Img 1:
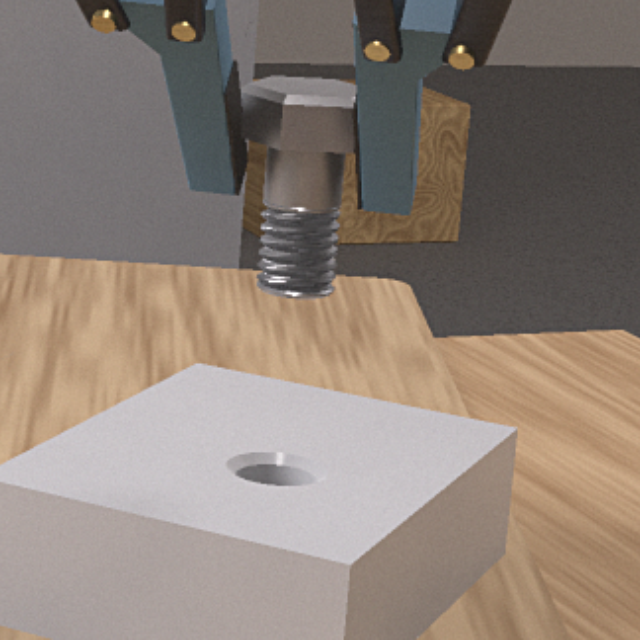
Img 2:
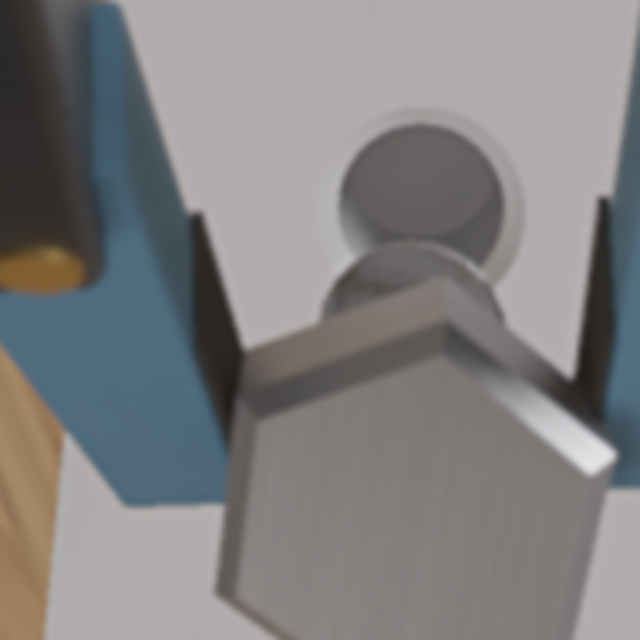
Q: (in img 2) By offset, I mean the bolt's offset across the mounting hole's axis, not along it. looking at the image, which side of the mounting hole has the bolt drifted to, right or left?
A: left
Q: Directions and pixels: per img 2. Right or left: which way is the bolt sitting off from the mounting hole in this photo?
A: left
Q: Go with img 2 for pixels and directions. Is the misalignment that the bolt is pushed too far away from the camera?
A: No
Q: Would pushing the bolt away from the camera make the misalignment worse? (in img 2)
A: No
